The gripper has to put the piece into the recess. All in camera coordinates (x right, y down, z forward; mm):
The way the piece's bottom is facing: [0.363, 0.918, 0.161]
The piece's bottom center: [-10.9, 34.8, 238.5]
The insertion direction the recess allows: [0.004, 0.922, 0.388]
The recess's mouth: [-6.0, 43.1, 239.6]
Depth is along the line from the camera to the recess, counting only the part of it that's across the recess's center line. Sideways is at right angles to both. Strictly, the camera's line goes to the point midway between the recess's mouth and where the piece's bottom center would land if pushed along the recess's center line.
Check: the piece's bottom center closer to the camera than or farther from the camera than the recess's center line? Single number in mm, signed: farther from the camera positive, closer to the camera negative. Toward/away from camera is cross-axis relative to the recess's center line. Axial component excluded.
2.5

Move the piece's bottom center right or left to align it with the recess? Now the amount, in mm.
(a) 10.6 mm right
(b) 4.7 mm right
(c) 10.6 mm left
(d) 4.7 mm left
b

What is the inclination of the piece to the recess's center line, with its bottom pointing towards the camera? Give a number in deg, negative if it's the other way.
13.7

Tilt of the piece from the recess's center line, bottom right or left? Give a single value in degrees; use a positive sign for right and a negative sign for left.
20.5
